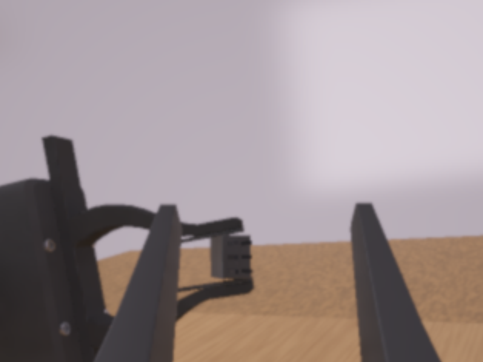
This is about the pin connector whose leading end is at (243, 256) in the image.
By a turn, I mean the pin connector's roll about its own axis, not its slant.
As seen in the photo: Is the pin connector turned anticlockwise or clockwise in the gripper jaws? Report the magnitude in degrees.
clockwise, 9°

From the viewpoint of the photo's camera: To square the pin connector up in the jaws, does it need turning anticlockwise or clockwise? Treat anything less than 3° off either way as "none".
anticlockwise

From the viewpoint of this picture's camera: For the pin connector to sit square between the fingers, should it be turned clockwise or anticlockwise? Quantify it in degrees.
anticlockwise, 9°

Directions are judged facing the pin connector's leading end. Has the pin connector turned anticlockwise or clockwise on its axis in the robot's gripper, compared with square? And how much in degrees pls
clockwise, 9°
